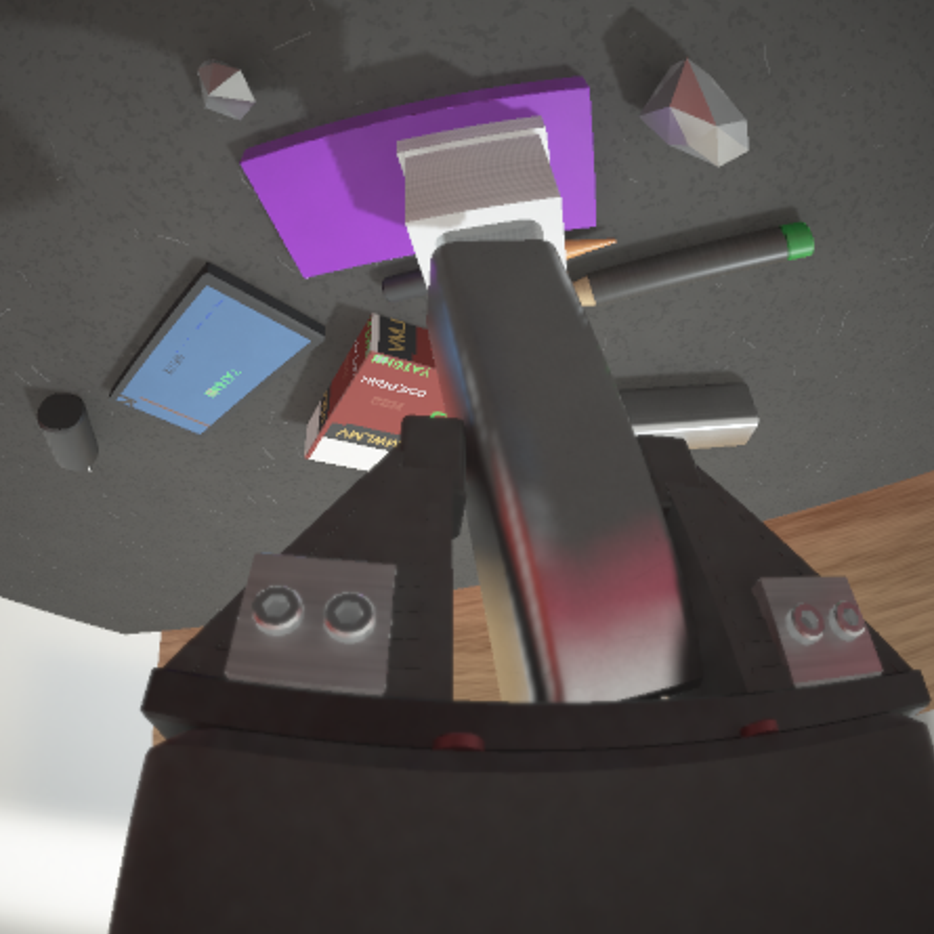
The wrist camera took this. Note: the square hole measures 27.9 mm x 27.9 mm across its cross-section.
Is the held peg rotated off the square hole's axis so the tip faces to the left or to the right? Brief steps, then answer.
Tip at (488, 284)
50 mm back along its center line: (550, 490)
If it were straight, that would be at (511, 495)
The difference has a component of 39.0 px to the right
At about 5.9 px/mm, that's 39.0 / 5.9 = 6.6 mm
Its rear end leans asin(6.6 / 50) = 8° that way, so its tip points to the left
=> Left

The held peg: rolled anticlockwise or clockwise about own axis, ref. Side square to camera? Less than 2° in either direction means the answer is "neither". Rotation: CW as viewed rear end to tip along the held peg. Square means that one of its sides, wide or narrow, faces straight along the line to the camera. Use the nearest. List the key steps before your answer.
Across its tip, its midline runs from (432, 287) to (540, 282)
Square to the camera, that would run from (435, 301) to (541, 268)
So it's rolled about 21° clockwise
=> Clockwise

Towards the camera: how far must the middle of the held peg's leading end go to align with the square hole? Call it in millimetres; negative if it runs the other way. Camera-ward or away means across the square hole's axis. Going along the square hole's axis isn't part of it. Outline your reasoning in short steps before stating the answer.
Tip at (488, 284), square hole at (494, 264)
Gap along the axis ≈ 24.7 mm
Pushed straight in, it lands at (478, 215)
Its miss has a component of 50.1 px nearer to the camera
Scale that way ≈ 2.93 px/mm
Offset = 50.1 / 2.93 = 17.1 mm
=> -17.1

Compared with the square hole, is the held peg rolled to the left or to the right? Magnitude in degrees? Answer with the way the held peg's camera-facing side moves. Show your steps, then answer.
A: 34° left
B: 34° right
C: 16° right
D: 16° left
Across its tip, its midline runs from (432, 287) to (540, 282)
Matched to the square hole, that would run from (434, 298) to (541, 271)
So it's rolled about 16° to the right
=> C

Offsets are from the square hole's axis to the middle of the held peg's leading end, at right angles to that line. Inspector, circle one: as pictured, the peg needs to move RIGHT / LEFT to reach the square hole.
Right

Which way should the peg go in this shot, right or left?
It should go right.

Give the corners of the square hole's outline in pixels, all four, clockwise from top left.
(431, 234), (541, 216), (549, 292), (452, 307)

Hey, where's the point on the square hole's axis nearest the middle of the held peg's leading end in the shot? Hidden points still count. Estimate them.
(503, 333)

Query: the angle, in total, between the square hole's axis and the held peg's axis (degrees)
8°

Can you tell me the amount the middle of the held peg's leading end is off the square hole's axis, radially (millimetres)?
17.2 mm
